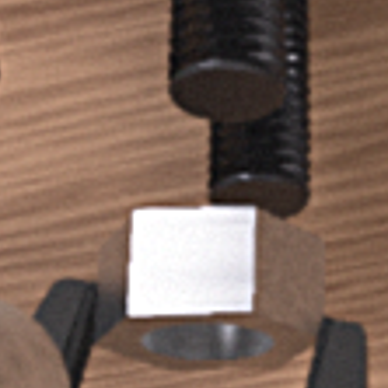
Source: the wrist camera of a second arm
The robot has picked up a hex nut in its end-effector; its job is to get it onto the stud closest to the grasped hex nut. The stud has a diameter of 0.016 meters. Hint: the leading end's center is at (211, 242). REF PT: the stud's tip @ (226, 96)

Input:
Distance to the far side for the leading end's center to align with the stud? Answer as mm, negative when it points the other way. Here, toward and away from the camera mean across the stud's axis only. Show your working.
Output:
Leading end at (211, 242), stud at (226, 96)
Gap along the axis ≈ 19.0 mm
Pushed straight on, it lands at (215, 115)
Its miss has a component of 19.3 px to the far side
Scale that way ≈ 3.66 px/mm
Offset = 19.3 / 3.66 = 5.3 mm
So: -5.3
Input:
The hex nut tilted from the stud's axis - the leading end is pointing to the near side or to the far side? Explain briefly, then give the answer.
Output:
If it were straight, the hex nut would be seen about 65° from end-on
It's seen about 70° from end-on
Its rear end leans 70 - 65 = 5° to the far side, so its leading end points to the near side
So: Near side
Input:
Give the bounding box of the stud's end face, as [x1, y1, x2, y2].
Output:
[171, 68, 280, 122]
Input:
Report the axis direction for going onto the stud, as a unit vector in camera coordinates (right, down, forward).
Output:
[-0.04, -0.89, 0.46]
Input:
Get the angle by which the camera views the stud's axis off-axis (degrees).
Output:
60°
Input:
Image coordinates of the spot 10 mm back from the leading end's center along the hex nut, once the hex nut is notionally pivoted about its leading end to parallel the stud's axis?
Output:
(210, 313)
